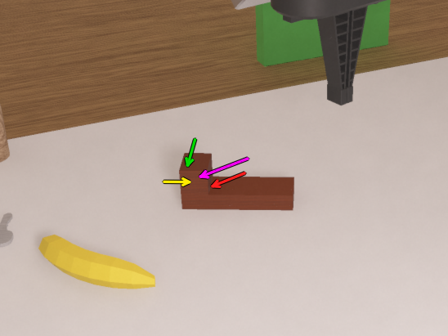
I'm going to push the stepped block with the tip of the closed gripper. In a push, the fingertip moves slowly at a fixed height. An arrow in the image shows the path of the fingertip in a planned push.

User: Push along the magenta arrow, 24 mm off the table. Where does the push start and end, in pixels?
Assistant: From (247, 158) to (200, 176)

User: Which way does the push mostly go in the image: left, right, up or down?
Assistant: left

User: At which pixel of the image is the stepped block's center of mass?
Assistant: (227, 187)

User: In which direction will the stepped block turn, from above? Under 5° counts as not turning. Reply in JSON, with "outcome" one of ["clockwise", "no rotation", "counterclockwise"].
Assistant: {"outcome": "counterclockwise"}
